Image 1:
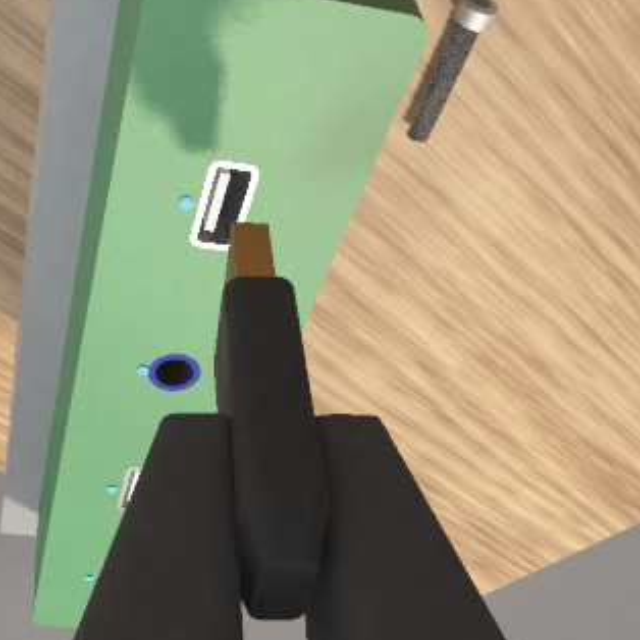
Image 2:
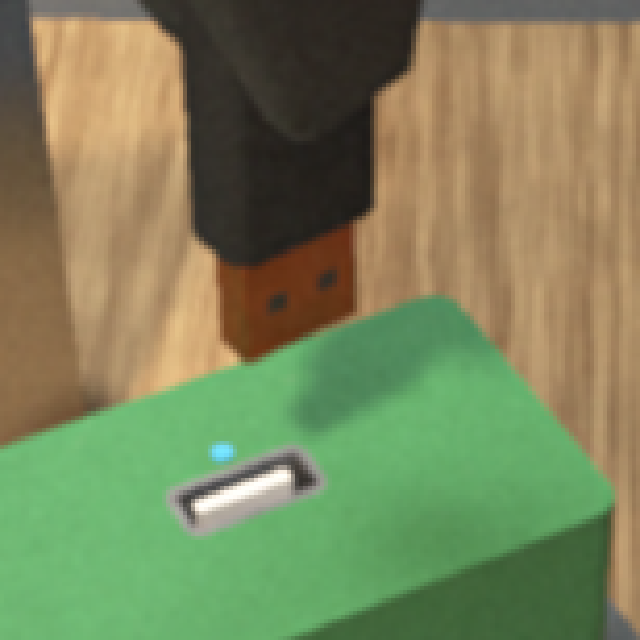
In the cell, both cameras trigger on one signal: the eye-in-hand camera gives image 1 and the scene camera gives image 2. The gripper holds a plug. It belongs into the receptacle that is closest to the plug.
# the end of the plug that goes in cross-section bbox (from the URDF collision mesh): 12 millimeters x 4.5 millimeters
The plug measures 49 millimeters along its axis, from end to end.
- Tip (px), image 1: [244, 261]
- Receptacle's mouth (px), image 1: [223, 207]
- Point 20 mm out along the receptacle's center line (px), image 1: [234, 304]
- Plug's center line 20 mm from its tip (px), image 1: [257, 374]
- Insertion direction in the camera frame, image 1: [-0.03, -0.81, 0.59]
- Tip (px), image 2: [289, 328]
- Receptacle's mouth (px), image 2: [246, 490]
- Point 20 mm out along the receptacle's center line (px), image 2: [234, 329]
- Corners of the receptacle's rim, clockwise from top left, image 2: [173, 495], [295, 450], [319, 484], [196, 531]
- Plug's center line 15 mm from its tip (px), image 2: [284, 192]
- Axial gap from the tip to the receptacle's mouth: 17.9 mm
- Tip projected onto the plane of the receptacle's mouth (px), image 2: [297, 471]
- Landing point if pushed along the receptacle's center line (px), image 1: [233, 175]
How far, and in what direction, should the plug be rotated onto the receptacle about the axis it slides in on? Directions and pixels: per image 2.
9 degrees clockwise
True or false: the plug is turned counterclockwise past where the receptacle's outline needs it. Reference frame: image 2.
True
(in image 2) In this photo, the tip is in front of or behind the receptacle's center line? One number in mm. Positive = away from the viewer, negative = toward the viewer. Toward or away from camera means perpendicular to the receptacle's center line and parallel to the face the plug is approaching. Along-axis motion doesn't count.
2.0
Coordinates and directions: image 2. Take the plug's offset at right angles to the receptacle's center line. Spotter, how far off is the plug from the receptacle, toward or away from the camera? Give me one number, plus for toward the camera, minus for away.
-2.0 mm
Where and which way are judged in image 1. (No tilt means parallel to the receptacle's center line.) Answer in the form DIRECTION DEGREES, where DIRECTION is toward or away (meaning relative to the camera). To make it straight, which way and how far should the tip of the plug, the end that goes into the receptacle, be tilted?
toward 2
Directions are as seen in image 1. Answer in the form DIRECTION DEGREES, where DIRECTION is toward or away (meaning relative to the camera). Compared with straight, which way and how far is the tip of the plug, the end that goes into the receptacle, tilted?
away 2
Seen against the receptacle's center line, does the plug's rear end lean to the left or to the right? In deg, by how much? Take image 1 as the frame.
1° left
